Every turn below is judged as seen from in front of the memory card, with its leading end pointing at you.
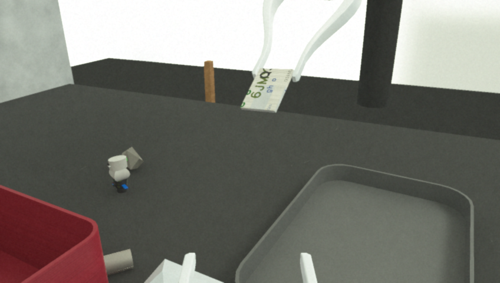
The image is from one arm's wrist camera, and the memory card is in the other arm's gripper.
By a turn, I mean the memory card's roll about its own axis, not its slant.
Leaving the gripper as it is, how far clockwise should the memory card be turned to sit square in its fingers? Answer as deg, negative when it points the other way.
6.9
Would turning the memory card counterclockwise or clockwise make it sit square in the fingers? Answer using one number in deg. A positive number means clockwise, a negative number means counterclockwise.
6.9
